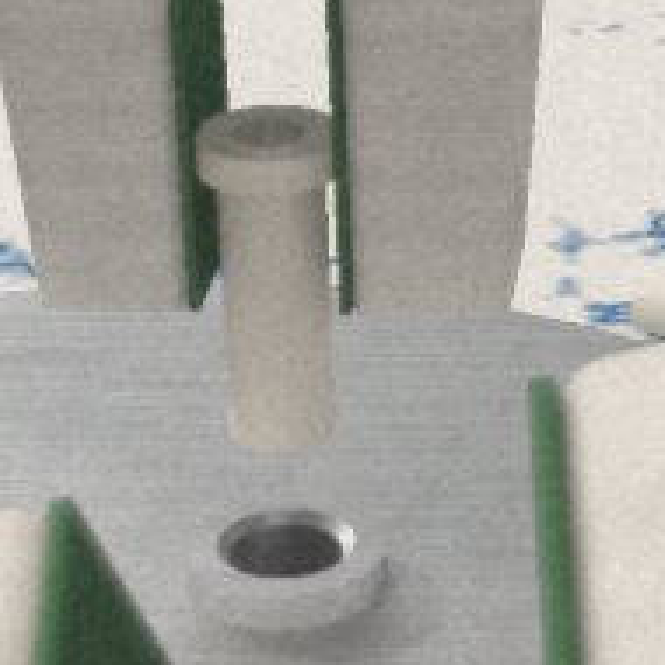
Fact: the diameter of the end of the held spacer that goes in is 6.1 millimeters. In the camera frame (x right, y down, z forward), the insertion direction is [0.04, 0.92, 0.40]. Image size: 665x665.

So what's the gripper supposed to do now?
It's lined up and straight, so push it straight in.
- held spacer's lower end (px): [283, 426]
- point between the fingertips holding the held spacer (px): [286, 270]
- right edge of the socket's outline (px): [343, 539]
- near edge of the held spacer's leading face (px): [284, 451]
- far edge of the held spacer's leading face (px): [282, 401]
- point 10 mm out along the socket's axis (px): [277, 390]
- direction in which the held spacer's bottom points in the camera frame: [0.03, 0.91, 0.41]
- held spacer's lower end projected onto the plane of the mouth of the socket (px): [289, 542]
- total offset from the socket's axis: 0.2 mm
